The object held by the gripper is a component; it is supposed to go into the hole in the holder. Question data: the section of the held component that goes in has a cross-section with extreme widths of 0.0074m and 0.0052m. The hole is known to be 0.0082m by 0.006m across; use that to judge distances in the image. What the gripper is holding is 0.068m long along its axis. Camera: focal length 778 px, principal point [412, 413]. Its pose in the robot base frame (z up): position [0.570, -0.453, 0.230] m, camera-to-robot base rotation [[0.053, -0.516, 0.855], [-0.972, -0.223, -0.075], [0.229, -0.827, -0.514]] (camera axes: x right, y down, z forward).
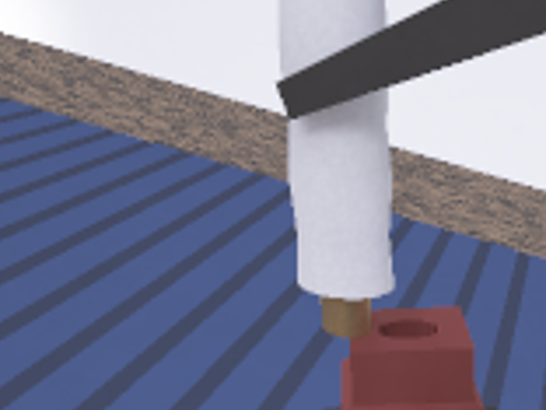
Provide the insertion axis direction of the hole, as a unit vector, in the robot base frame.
[-0.02, -0.23, -0.97]
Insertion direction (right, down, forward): [0.00, 0.86, 0.50]

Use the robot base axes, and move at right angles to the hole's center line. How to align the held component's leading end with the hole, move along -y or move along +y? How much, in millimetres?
-y, 8.2 mm
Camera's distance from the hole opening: 11.0 cm
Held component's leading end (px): [347, 329]

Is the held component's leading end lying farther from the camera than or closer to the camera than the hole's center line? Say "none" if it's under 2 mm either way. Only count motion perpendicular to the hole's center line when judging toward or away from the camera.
none

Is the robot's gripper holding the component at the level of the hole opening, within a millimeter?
Yes
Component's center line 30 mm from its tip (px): [336, 99]
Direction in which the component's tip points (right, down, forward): [0.00, 0.86, 0.50]

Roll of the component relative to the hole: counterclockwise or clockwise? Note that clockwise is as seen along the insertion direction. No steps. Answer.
Clockwise
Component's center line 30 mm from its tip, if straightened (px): [336, 99]

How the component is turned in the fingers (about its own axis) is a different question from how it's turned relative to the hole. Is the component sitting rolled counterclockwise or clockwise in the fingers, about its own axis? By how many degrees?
Can't tell exactly from this view: somewhere between 25° clockwise and 6° counterclockwise. A closer look or another angle would help.

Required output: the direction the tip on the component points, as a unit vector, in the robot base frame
[-0.02, -0.23, -0.97]
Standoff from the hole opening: 0.1 mm
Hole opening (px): [408, 328]
